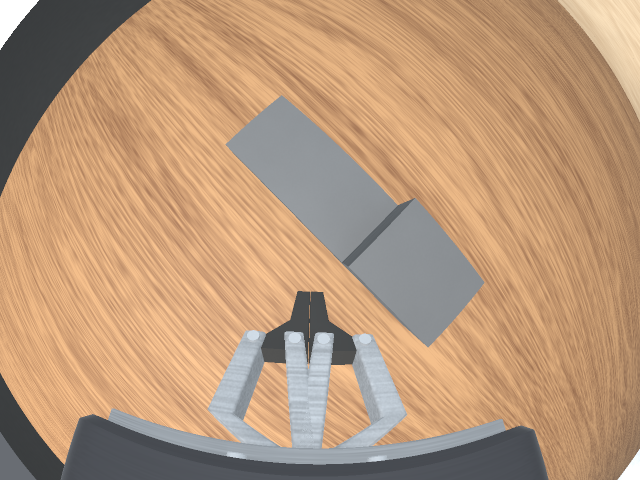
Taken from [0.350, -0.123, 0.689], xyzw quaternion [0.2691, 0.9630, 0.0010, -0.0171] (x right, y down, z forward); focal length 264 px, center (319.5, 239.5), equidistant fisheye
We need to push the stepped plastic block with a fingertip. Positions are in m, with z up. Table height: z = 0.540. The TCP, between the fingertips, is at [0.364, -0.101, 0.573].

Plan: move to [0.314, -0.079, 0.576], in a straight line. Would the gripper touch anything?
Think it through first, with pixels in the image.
Path of the gripper's tip: [310, 299] to [428, 283]
Height above the table: 0.033 m to 0.036 m
After 0.021 m, a finger hits the stepped plastic block at [369, 286].
Answer: Yes.

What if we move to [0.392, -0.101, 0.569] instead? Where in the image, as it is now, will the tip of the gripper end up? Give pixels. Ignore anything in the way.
[259, 327]

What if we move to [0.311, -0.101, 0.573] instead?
[408, 238]

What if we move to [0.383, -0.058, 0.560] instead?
[321, 378]

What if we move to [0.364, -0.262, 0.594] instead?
[158, 34]
